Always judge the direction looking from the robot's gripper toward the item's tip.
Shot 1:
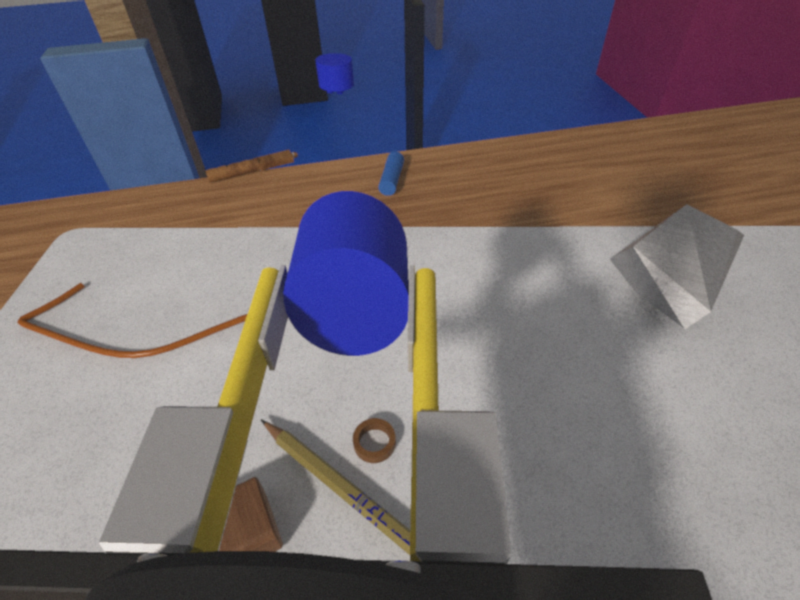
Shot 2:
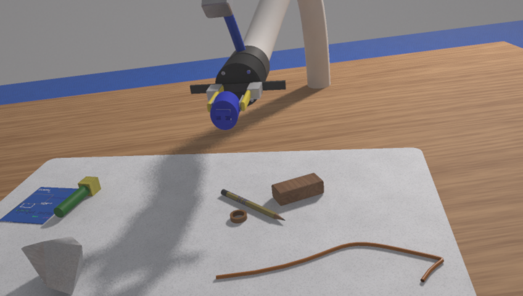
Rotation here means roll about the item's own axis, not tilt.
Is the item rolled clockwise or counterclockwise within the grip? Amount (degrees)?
counterclockwise, 4°
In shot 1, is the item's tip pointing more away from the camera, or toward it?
away
